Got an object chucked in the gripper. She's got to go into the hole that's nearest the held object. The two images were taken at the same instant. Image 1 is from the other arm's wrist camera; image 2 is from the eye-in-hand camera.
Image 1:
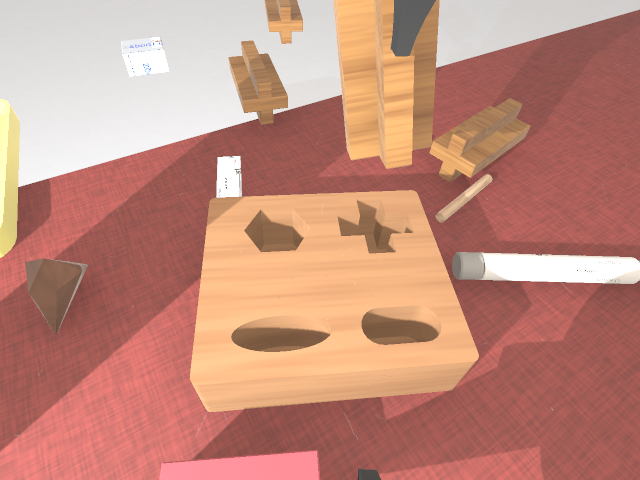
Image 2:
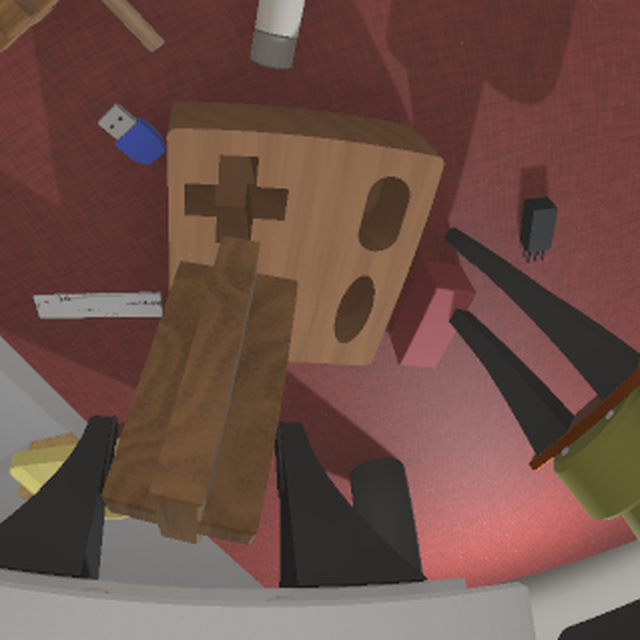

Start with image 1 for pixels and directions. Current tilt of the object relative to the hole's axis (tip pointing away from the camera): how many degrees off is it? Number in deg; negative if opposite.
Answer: -8
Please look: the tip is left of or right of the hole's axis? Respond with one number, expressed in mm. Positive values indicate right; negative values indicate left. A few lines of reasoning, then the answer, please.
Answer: Tip at (388, 149), hole at (375, 224)
Gap along the axis ≈ 50.5 mm
Pushed straight in, it lands at (372, 222)
Its miss has a component of 2.8 px left
Scale that way ≈ 1.77 px/mm
Offset = 2.8 / 1.77 = 1.6 mm
So: -1.6
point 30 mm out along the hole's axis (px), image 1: (384, 184)
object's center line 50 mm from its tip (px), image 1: (386, 33)
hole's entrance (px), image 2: (236, 201)
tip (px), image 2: (238, 280)
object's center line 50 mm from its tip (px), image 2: (206, 415)
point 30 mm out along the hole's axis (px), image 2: (240, 242)
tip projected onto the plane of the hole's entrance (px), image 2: (231, 203)
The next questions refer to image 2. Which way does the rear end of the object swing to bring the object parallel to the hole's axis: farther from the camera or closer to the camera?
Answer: closer
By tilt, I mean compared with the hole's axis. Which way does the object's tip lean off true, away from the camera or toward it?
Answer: Toward
